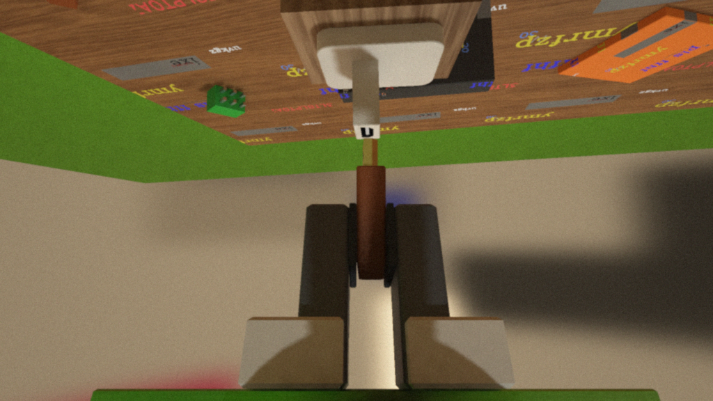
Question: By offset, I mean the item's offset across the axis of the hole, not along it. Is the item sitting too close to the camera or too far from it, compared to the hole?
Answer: Too close
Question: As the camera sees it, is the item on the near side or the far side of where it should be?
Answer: the near side
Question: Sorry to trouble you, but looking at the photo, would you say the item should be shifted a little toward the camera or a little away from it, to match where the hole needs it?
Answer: away
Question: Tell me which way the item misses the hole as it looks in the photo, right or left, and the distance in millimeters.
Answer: Right, 0.9 millimeters
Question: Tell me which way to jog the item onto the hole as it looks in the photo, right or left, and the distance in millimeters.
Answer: Left, 0.9 millimeters
